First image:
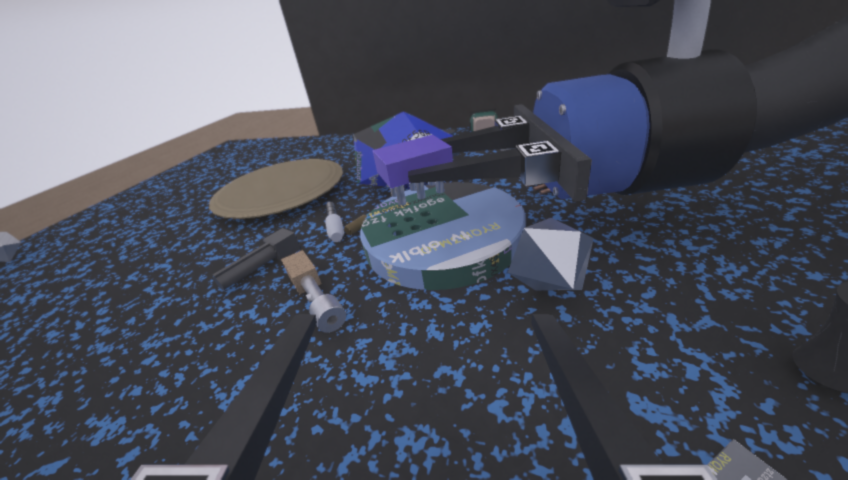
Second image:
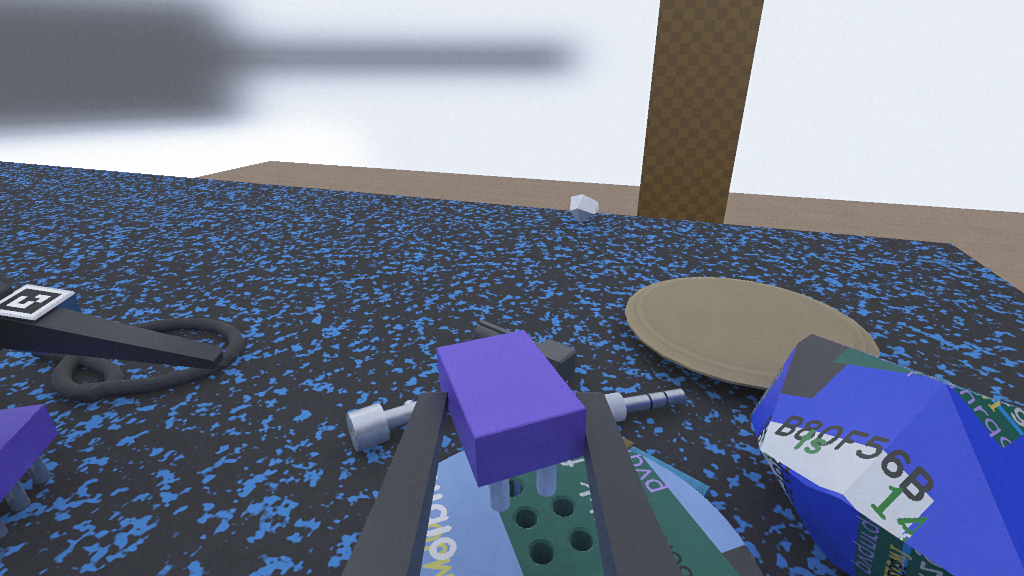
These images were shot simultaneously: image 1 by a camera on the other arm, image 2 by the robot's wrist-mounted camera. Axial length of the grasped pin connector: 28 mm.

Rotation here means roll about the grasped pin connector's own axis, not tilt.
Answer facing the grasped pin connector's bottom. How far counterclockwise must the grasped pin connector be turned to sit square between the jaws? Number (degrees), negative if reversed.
+20
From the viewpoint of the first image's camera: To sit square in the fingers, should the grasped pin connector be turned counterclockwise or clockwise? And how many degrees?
20° clockwise
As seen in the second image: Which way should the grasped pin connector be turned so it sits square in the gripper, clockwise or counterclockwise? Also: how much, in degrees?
20° clockwise
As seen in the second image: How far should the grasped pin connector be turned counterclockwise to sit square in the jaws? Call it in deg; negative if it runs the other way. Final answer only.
-20
